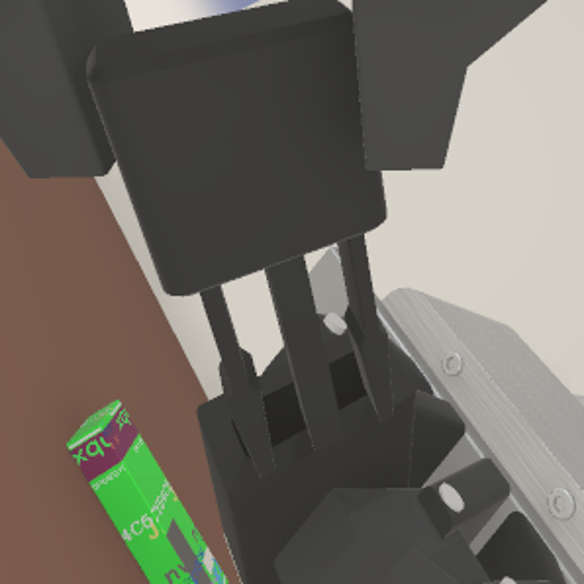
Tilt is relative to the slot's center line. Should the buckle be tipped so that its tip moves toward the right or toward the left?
Its tip should move toward the left.

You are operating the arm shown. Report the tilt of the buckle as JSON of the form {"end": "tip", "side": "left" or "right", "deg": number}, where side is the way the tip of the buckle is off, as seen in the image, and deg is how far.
{"end": "tip", "side": "right", "deg": 7}

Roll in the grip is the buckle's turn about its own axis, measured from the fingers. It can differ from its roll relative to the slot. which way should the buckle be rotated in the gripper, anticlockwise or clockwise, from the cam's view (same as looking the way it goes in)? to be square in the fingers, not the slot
clockwise

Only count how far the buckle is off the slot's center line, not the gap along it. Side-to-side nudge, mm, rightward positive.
-1 mm

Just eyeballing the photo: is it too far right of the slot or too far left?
It's too far right.

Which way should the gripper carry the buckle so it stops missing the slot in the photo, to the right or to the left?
It should carry it to the left.

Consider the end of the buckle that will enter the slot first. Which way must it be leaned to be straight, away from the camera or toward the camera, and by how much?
Away from the camera, 6°

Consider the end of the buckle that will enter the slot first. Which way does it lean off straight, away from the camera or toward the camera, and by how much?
Toward the camera, 6°

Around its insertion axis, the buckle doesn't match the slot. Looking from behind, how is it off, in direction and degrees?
Clockwise by 9°

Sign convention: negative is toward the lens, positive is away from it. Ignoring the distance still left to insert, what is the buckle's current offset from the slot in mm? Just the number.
-5
